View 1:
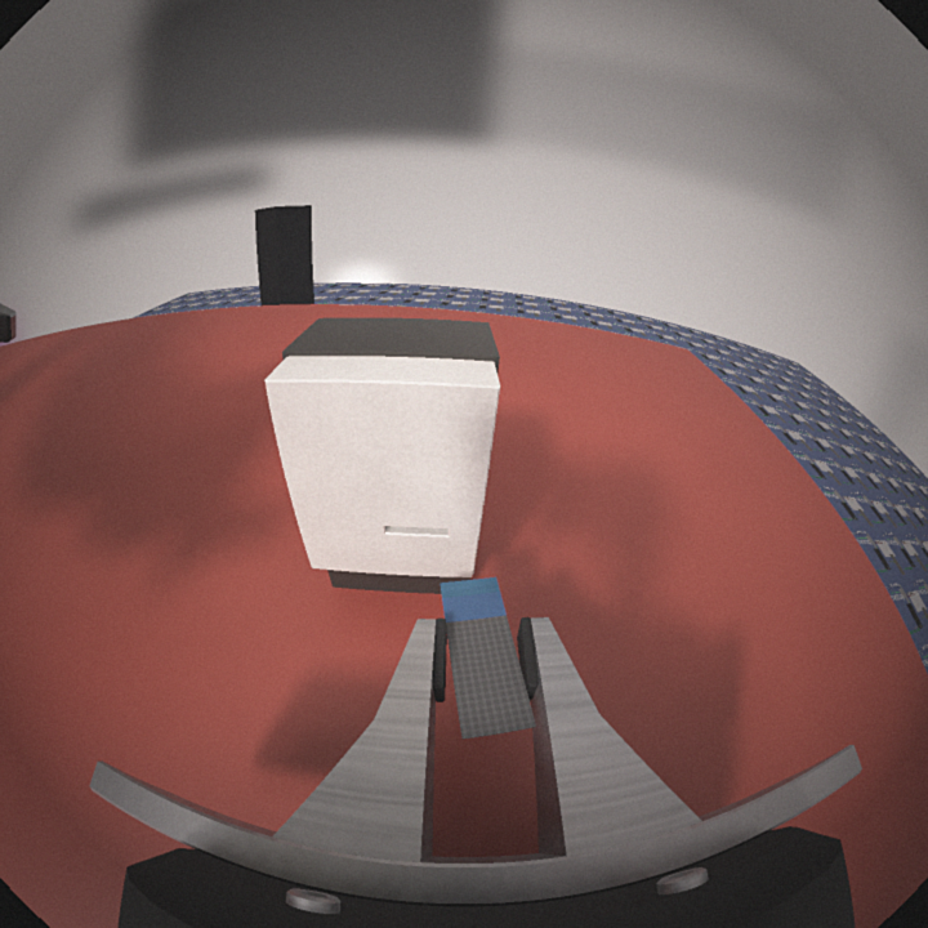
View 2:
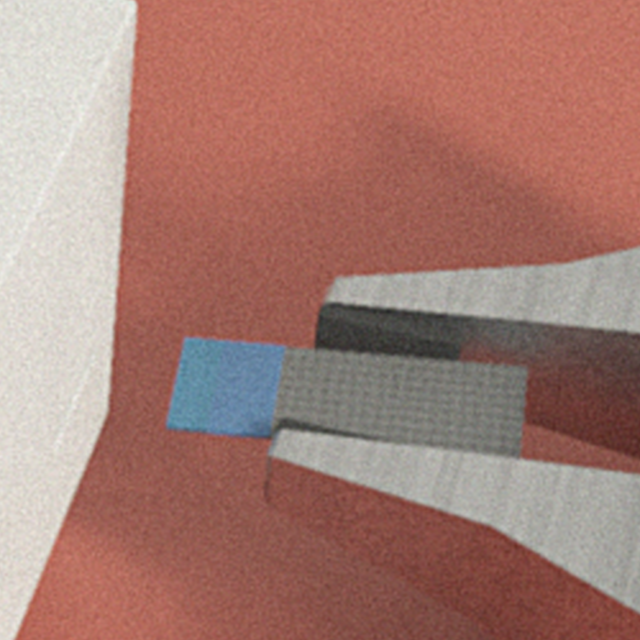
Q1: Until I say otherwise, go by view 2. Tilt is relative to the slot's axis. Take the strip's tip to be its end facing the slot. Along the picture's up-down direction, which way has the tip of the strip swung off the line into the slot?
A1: Downward
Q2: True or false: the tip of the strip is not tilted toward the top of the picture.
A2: True
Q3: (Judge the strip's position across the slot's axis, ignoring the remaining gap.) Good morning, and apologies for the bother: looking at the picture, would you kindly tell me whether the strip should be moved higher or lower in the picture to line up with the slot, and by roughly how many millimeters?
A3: Lower, by 3.1 mm
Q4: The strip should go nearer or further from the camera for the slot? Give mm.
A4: Nearer, 12.6 mm.
